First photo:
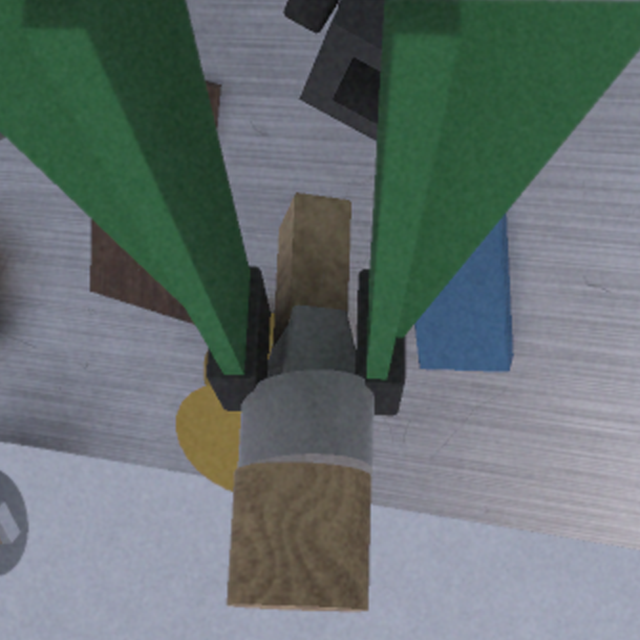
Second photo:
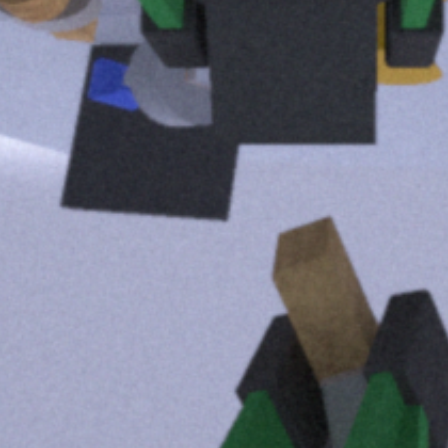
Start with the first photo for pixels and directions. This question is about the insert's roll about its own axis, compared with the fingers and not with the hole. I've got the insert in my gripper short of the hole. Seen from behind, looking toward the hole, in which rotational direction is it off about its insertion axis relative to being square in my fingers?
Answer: Clockwise
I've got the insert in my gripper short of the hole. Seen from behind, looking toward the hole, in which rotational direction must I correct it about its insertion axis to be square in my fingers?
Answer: Counter-clockwise
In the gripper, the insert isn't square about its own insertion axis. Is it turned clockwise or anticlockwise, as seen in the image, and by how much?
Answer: clockwise, 15°
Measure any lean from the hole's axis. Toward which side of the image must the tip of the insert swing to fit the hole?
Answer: Right
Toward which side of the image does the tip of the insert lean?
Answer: Left
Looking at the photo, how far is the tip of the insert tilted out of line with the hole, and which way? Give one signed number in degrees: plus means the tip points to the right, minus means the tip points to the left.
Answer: -21°
